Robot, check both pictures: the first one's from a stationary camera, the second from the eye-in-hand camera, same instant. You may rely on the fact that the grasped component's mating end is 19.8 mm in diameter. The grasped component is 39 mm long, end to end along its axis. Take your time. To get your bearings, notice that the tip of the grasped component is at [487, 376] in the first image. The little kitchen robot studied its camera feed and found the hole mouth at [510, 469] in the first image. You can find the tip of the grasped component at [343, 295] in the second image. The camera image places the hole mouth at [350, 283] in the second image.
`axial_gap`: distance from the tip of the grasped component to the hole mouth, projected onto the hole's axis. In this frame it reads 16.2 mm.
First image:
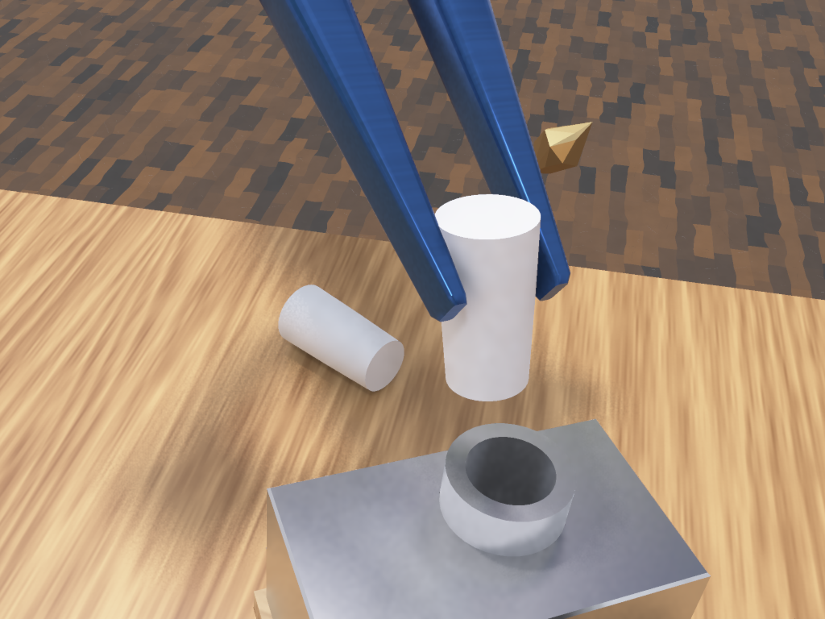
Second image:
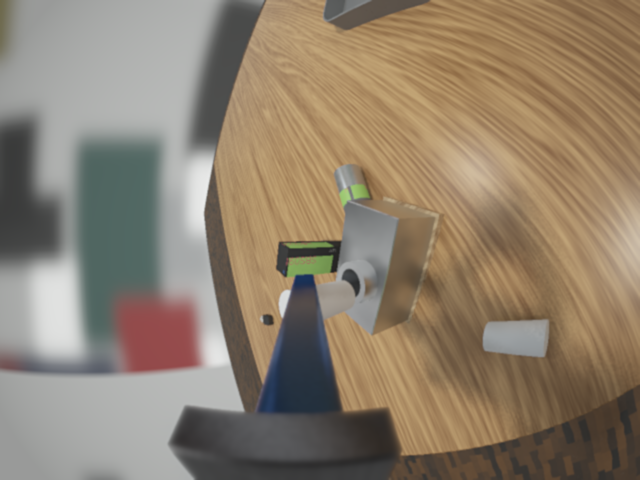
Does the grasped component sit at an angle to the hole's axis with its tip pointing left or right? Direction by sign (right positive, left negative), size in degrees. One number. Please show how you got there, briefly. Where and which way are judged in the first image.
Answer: Tip at [487, 376]
30 mm back along its center line: [487, 255]
If it were straight, that would be at [508, 264]
The difference has a component of 23.6 px left
At about 4.98 px/mm, that's 23.6 / 4.98 = 4.7 mm
Its back end leans asin(4.7 / 30) = 9° that way, so its tip points right
Answer: 9
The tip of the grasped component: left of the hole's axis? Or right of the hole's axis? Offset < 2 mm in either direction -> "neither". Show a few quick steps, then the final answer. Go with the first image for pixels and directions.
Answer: Tip at [487, 376], hole at [510, 469]
Gap along the axis ≈ 16.2 mm
Pushed straight in, it lands at [476, 429]
Its miss has a component of 41.6 px left
Scale that way ≈ 4.48 px/mm
Offset = 41.6 / 4.48 = 9.3 mm
Answer: Left
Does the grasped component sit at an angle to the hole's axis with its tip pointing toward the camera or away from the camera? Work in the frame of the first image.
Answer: Toward
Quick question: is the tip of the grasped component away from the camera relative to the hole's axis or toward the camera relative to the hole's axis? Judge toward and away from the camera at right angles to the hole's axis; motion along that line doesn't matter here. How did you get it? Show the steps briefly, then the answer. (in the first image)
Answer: The first image: tip at [487, 376], hole at [510, 469]
The second image: tip at [343, 295], hole at [350, 283]
Let g be the gap along the axis, d the offset away from the first image's camera, and s the offset to the right in the first image
s ≈ -9.3 mm
In the first image it looks 18.3 mm out along the axis: 0.7 g + 0.72 d + 0.02 s = 18.3
In the second image it looks 5.6 mm out along the axis: 0.8 g - 0.22 d + 0.56 s = 5.6
Solving: g = 16.2 mm, d = 9.9 mm
Answer: Away
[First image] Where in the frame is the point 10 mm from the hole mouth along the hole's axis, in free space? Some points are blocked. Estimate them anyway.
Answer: [518, 437]
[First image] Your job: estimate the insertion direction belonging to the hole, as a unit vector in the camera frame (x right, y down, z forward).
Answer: [-0.10, 0.79, 0.61]
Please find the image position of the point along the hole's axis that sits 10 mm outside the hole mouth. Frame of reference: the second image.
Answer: [338, 286]
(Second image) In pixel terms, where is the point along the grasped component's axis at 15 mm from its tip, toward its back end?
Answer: [325, 300]
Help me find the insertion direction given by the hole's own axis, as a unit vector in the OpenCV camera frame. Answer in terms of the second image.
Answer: [0.86, -0.10, 0.50]
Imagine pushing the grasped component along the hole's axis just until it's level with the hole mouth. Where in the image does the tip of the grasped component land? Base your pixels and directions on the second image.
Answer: [364, 289]
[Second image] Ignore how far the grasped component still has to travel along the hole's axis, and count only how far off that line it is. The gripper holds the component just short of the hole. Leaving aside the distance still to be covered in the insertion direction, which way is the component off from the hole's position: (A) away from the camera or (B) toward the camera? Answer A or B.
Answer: B
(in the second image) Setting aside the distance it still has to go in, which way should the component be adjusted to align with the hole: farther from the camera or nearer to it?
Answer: Farther
